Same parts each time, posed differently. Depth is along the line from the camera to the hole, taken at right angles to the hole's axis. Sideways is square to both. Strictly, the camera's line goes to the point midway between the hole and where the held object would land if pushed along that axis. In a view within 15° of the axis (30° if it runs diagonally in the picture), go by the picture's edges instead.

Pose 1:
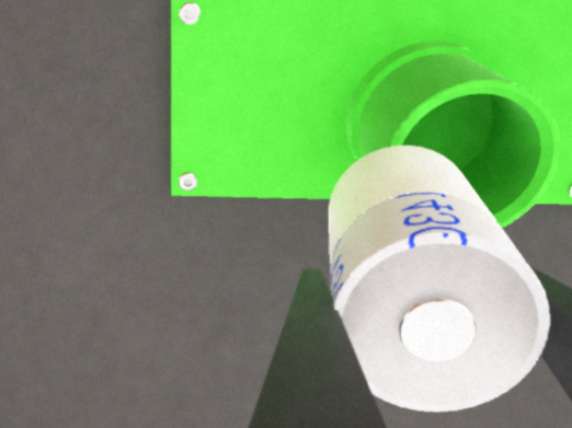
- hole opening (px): [470, 164]
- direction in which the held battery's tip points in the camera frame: [0.24, -0.39, 0.89]

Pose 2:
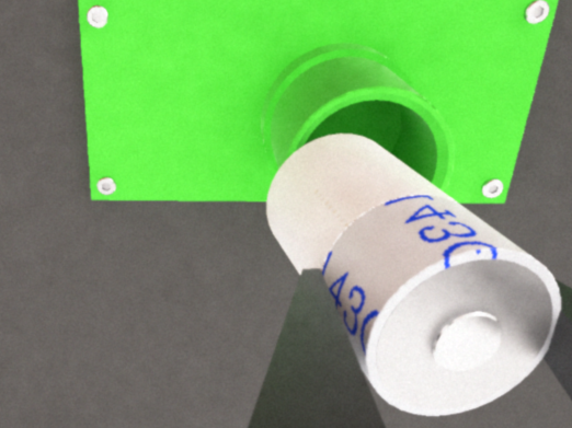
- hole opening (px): [368, 170]
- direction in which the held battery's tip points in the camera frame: [-0.11, -0.47, 0.88]

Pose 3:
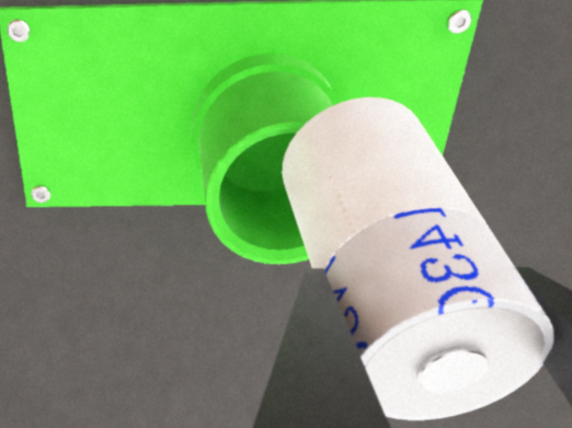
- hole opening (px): [286, 198]
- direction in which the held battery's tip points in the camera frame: [-0.05, -0.70, 0.72]

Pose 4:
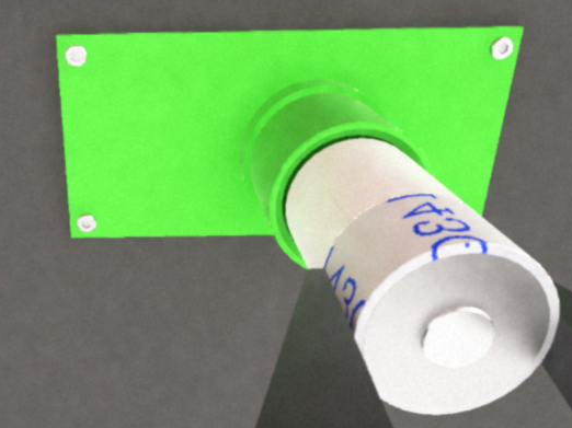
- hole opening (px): [351, 203]
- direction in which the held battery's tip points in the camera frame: [0.01, -0.44, 0.90]

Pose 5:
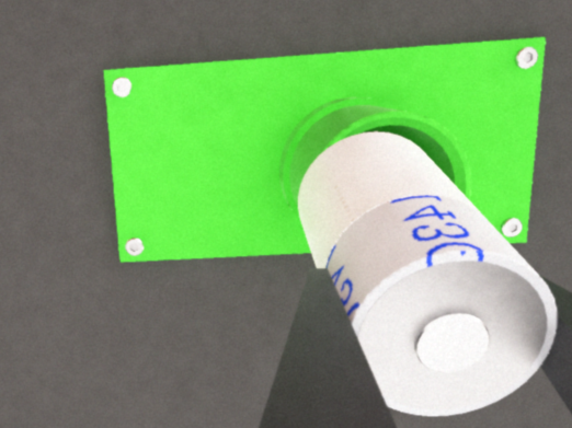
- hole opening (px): [389, 192]
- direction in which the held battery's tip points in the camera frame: [0.07, -0.48, 0.87]

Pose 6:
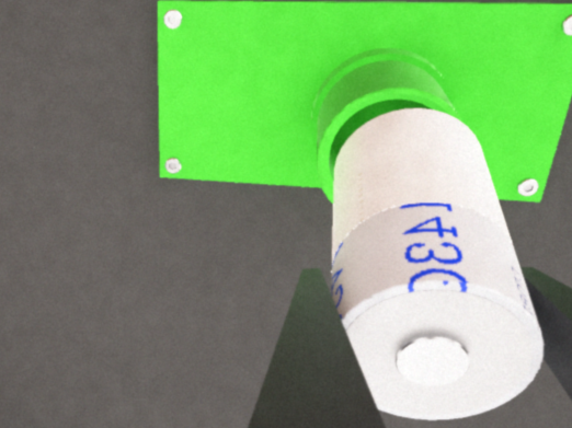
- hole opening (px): [390, 160]
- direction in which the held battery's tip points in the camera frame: [0.23, -0.62, 0.75]

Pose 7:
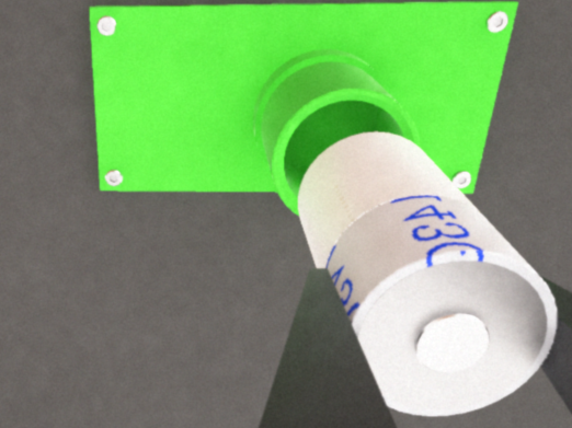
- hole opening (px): [345, 161]
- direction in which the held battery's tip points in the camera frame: [0.07, -0.48, 0.87]

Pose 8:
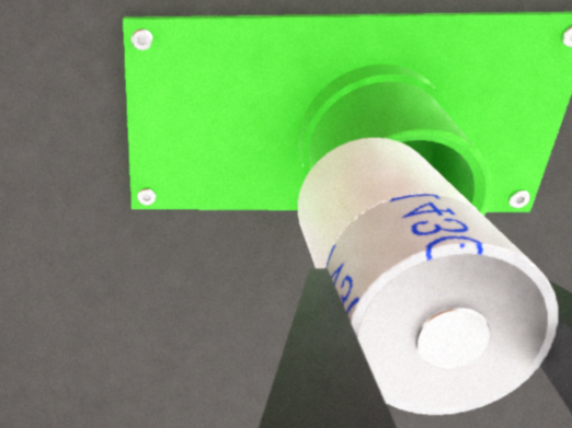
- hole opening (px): [408, 203]
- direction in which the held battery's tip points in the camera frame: [0.07, -0.45, 0.89]
